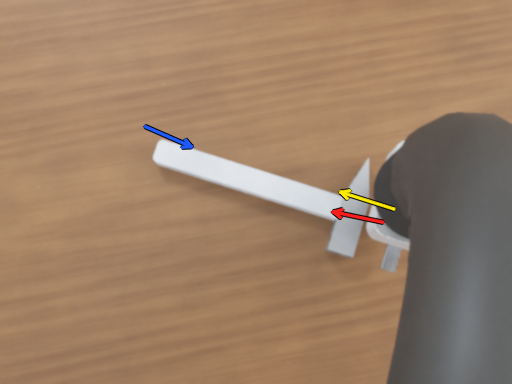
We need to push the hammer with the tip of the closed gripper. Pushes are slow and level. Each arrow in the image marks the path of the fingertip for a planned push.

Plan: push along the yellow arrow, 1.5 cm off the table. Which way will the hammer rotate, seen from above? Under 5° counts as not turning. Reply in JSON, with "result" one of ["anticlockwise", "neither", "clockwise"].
{"result": "anticlockwise"}
